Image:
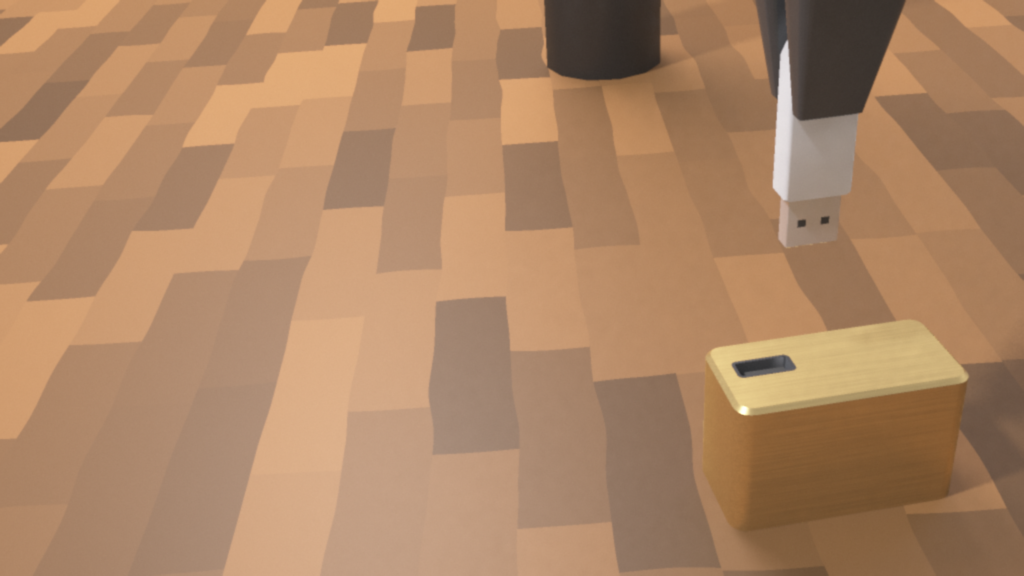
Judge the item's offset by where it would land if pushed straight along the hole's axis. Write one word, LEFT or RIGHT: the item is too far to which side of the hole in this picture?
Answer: RIGHT
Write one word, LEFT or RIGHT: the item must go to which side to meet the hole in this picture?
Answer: LEFT
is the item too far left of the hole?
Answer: no
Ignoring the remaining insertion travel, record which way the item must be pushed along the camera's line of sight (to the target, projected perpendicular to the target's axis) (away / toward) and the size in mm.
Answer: Toward, 3.0 mm
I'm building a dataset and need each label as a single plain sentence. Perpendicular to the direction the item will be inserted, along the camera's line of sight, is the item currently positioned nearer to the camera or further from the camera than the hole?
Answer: It is positioned further from the camera.
